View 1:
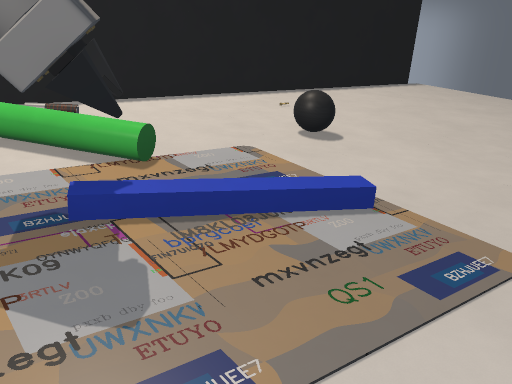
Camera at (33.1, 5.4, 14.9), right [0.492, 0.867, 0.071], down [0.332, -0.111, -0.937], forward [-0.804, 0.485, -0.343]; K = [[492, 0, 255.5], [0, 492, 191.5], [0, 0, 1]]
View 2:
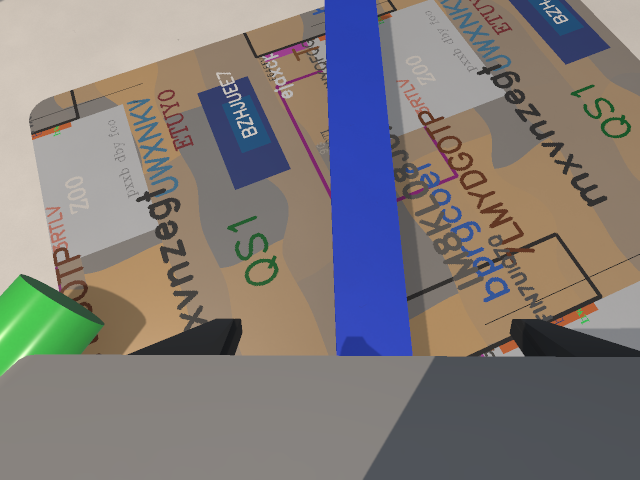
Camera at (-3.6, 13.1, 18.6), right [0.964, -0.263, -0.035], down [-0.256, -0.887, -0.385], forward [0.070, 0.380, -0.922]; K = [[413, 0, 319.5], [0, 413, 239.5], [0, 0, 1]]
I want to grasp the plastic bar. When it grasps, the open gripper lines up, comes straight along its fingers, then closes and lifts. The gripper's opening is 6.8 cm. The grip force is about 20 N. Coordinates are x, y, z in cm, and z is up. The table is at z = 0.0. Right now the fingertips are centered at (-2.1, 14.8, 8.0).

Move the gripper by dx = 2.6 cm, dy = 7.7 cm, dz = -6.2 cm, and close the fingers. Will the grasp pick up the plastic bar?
Yes.
